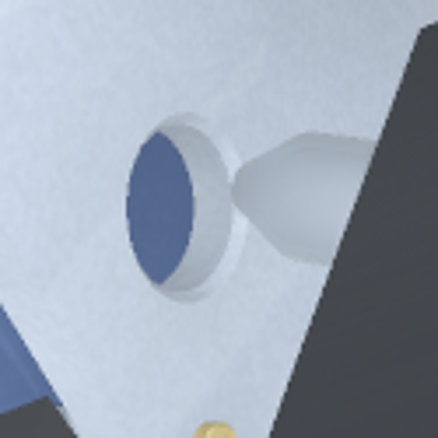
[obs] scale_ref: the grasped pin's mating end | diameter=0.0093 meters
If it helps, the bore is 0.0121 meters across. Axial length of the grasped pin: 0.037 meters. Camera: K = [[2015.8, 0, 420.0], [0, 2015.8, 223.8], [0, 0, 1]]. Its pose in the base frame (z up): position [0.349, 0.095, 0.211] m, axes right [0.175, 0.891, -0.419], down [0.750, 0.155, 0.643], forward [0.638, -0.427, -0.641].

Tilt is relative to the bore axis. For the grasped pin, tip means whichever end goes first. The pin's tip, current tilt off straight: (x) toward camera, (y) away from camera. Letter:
y

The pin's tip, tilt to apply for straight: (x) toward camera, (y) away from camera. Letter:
x

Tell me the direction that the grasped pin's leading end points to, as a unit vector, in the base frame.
[0.15, -0.98, -0.15]

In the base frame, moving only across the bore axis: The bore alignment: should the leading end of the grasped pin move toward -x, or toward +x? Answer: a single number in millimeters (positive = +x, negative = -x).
-0.9

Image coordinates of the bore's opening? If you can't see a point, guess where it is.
(189, 208)

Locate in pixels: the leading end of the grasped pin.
(249, 187)

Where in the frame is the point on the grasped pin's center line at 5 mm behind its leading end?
(300, 195)

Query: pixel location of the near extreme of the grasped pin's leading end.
(231, 186)

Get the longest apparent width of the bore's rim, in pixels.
167

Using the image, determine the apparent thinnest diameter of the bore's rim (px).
107

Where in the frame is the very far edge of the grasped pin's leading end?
(267, 187)

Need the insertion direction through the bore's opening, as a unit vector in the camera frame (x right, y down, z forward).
[-0.84, 0.00, 0.54]

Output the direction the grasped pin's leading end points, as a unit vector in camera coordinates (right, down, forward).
[-0.78, -0.13, 0.61]
